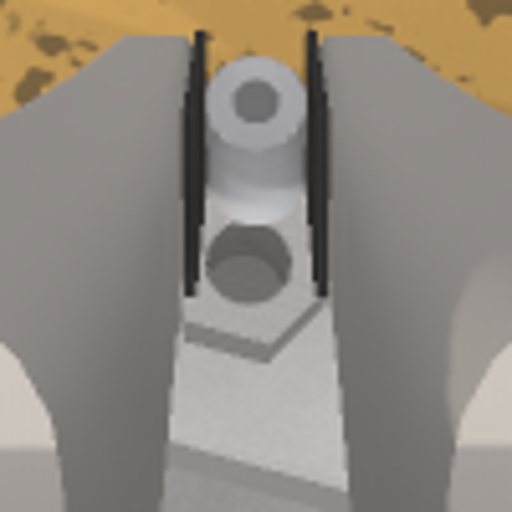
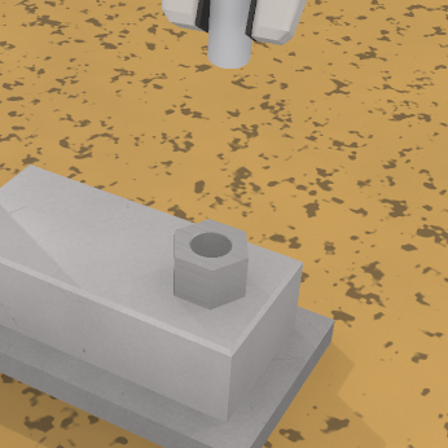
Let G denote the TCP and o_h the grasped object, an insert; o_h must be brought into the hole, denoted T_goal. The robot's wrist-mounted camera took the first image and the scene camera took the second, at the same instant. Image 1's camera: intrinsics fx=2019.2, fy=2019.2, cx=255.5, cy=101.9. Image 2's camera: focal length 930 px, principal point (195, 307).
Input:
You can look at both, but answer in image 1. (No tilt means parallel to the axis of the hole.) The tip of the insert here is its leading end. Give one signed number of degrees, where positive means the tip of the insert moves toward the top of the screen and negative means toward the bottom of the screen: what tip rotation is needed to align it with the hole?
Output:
7.7
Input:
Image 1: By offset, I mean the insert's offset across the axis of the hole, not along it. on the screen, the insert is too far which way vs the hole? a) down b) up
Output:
a
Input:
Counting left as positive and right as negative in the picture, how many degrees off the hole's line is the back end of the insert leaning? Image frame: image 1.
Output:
2.3°
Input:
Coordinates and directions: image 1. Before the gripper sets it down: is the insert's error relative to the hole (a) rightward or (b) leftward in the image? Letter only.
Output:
b
